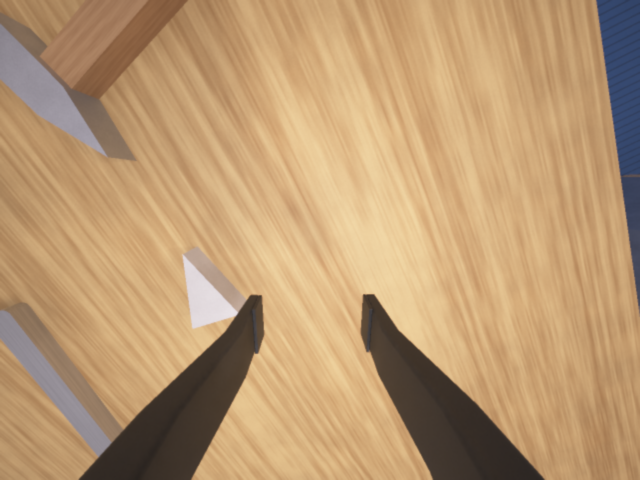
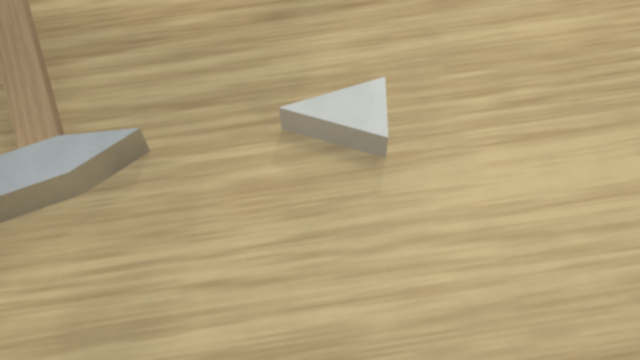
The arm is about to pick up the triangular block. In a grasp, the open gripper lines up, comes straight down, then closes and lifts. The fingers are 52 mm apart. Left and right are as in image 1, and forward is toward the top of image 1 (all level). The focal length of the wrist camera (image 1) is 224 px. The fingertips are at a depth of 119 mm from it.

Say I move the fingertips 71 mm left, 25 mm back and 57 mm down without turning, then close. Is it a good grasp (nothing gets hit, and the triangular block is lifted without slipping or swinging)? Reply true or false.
true

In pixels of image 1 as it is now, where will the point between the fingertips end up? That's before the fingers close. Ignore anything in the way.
(223, 303)

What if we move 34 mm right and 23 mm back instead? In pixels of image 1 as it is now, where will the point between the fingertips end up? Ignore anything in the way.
(373, 349)

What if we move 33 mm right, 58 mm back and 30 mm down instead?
(359, 361)

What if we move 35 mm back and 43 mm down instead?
(313, 323)

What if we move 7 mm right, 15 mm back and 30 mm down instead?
(323, 309)
